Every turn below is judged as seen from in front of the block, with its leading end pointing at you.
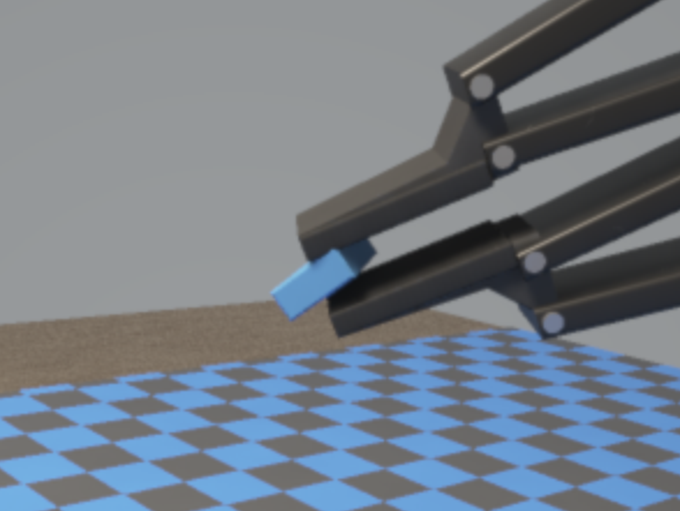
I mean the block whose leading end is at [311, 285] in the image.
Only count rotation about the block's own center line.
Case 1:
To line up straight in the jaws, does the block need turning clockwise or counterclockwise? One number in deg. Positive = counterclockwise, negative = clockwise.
-16
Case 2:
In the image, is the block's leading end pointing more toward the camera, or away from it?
toward
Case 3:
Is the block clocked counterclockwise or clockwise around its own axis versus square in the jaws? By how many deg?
16° counterclockwise
